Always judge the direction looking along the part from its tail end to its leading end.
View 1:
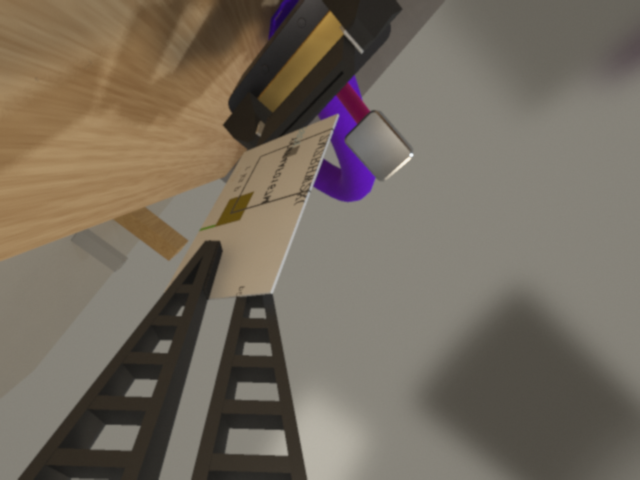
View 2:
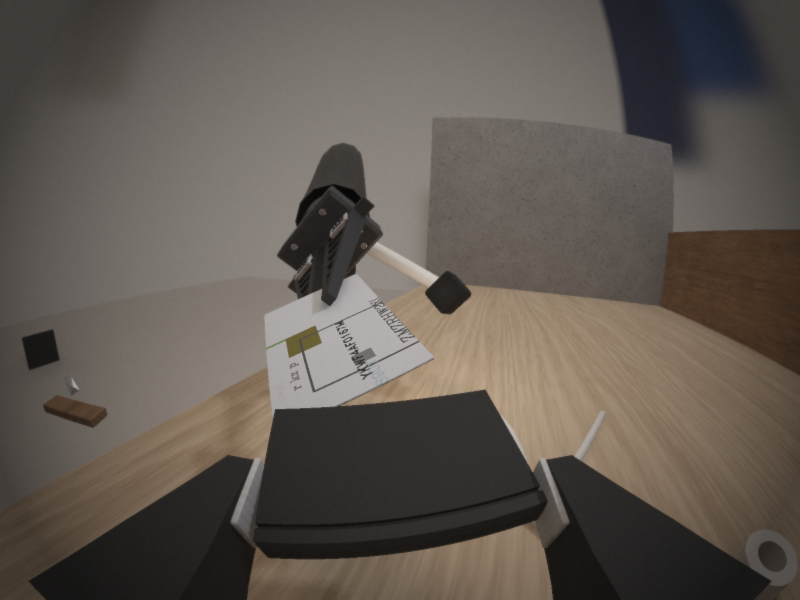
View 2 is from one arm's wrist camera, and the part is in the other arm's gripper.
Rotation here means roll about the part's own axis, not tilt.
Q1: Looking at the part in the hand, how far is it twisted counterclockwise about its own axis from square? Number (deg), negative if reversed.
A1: 32
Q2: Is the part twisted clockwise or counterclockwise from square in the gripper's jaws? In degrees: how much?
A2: 32 deg counterclockwise
